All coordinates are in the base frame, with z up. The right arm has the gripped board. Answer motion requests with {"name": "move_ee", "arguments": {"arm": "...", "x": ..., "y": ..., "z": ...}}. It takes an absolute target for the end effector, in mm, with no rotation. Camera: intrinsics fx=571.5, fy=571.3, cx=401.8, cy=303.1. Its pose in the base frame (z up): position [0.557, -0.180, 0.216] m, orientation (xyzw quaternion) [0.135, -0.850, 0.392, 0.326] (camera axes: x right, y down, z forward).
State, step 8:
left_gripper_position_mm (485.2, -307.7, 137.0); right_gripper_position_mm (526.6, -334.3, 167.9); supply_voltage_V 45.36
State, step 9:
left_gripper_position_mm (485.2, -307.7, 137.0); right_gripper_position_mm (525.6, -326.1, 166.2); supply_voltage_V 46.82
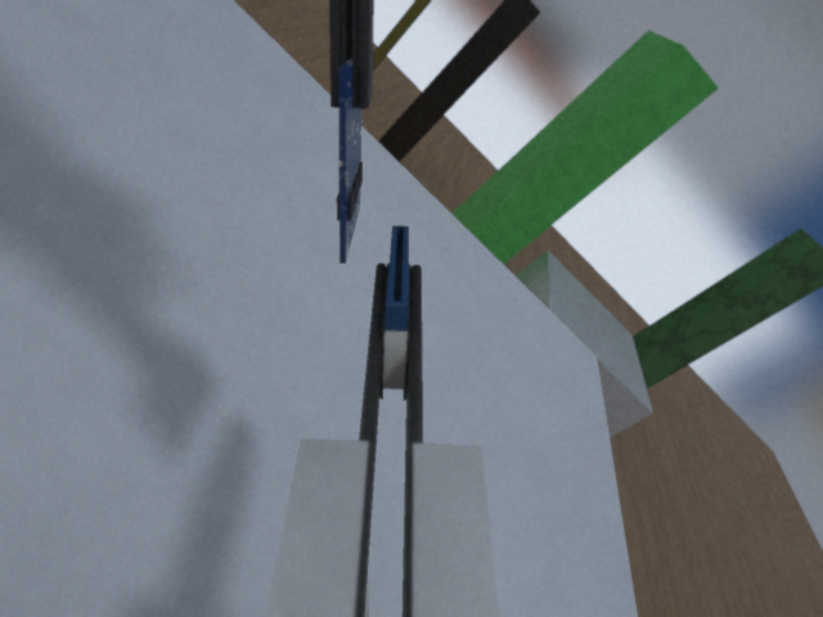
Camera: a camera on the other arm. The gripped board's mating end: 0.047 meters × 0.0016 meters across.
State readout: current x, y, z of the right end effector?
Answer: (525.6, -326.1, 166.2)

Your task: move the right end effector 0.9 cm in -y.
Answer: {"name": "move_ee", "arguments": {"arm": "right", "x": 525.6, "y": -335.1, "z": 166.2}}

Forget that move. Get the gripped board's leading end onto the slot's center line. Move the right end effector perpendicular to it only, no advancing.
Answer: {"name": "move_ee", "arguments": {"arm": "right", "x": 517.2, "y": -311.5, "z": 177.0}}
